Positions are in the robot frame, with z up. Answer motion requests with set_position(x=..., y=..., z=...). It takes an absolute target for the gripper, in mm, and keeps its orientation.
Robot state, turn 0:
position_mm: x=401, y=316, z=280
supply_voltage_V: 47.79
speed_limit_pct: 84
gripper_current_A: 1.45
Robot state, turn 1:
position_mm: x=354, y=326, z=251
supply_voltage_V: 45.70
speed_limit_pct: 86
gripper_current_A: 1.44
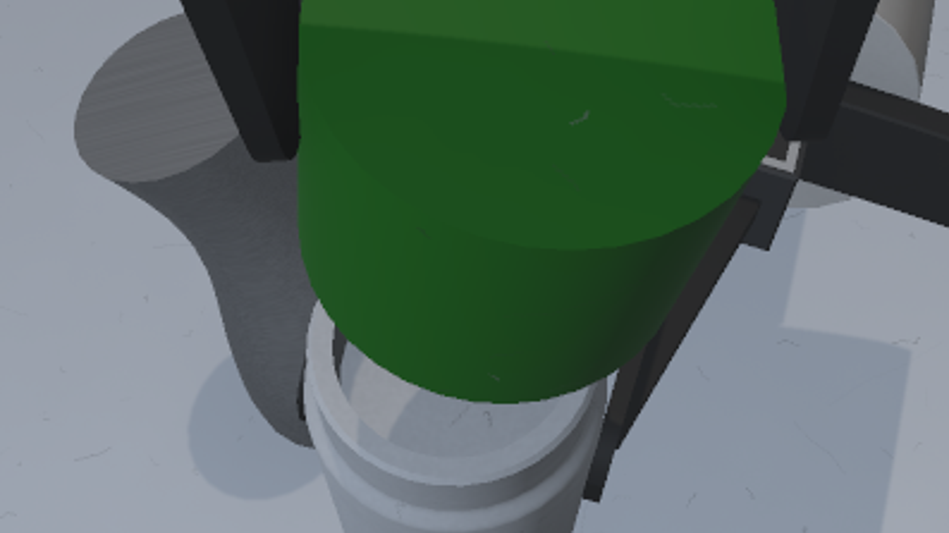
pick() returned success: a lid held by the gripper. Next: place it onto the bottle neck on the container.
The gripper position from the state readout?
x=354, y=326, z=251

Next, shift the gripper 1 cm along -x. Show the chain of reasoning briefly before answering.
Now at x=354, y=326, z=251
Move by x=-10, y=0, z=0
x: 354 - 10 = 344
y: 326 + 0 = 326
z: 251 + 0 = 251
=> set_position(x=344, y=326, z=251)

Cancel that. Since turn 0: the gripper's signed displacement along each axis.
x=-47, y=10, z=-29
